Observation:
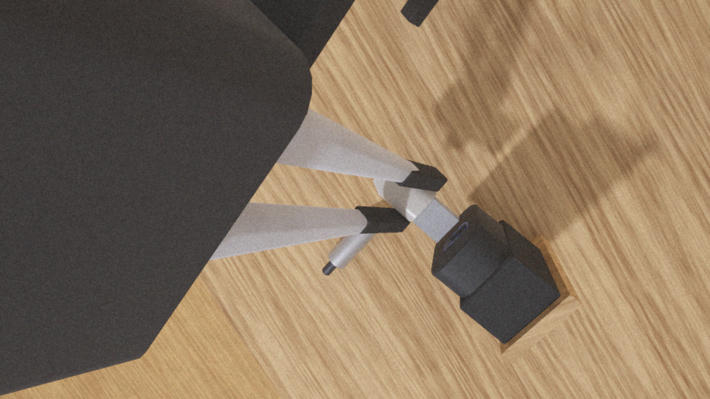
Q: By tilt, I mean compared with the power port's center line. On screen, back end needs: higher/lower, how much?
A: Lower, 2°
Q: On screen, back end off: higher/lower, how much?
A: Higher, 2°
